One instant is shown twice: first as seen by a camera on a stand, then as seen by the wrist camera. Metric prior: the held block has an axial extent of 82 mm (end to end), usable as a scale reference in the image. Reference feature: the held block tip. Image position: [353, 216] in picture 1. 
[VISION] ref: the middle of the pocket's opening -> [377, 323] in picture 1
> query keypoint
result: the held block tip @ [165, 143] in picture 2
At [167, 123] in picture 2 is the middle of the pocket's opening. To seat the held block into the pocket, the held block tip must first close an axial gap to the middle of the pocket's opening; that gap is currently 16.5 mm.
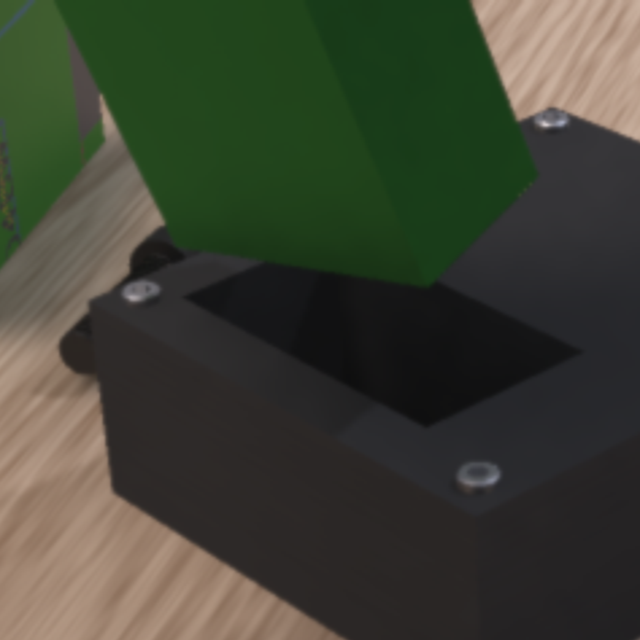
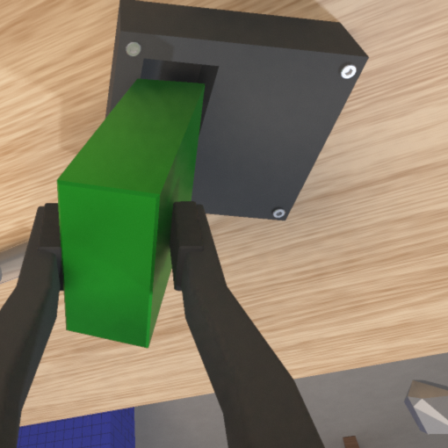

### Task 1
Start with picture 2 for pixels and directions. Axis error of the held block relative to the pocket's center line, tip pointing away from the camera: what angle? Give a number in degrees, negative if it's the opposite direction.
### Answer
13

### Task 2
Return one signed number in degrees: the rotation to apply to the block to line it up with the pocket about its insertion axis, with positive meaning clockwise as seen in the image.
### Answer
8

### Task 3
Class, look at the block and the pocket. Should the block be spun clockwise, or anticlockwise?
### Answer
clockwise

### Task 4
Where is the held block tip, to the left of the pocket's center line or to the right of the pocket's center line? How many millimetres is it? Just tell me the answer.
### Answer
left, 1.6 mm

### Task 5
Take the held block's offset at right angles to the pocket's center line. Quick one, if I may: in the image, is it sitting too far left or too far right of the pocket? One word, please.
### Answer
left

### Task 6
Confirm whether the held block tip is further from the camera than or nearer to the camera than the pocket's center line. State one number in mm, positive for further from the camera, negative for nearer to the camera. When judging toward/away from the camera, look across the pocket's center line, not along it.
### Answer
-1.8

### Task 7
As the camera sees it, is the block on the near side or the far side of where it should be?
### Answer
the near side

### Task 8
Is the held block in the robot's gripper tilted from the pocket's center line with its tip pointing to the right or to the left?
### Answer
right

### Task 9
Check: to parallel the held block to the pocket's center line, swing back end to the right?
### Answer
yes

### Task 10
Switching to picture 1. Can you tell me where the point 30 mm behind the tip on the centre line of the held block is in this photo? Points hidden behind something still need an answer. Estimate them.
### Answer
[268, 24]

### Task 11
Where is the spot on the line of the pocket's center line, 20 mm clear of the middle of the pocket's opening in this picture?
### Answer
[369, 190]

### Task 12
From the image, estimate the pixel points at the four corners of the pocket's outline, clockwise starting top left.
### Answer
[181, 297], [334, 232], [584, 351], [426, 428]

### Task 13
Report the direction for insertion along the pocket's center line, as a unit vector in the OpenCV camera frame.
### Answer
[0.06, 0.82, 0.57]

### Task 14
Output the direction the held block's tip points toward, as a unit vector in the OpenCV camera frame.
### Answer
[0.37, 0.72, 0.59]

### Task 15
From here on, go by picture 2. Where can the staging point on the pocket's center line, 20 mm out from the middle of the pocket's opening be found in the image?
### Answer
[171, 152]

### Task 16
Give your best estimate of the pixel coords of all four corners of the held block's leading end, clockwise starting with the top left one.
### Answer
[139, 80], [202, 85], [189, 201], [134, 193]

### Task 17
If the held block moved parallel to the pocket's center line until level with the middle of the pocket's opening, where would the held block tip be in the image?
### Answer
[163, 120]

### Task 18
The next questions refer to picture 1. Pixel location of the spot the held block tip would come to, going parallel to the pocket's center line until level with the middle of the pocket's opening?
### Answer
[360, 325]

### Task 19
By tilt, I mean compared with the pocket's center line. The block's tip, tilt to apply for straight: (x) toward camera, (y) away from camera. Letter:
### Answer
x

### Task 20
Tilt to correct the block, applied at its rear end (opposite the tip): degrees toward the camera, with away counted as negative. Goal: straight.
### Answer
-4°
